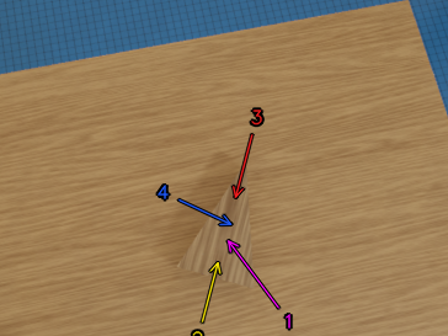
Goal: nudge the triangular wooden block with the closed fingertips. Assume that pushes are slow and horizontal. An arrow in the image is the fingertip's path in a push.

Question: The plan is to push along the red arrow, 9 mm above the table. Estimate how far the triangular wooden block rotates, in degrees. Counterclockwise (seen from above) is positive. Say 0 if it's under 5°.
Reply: 0
